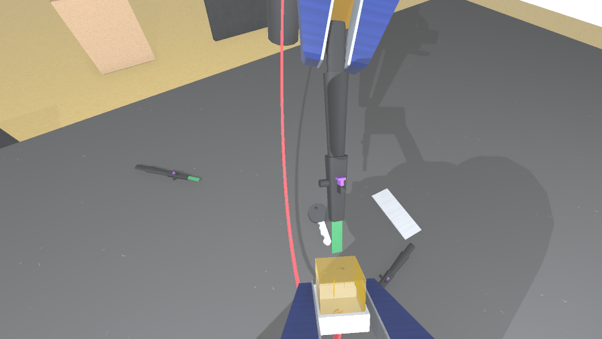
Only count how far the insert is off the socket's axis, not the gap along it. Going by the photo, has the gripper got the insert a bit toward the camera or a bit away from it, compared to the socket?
A bit toward the camera, 3.6 mm.

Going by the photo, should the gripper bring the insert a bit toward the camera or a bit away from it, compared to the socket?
A bit away from the camera, 3.6 mm.

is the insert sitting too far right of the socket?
no

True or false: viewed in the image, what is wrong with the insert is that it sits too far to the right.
False
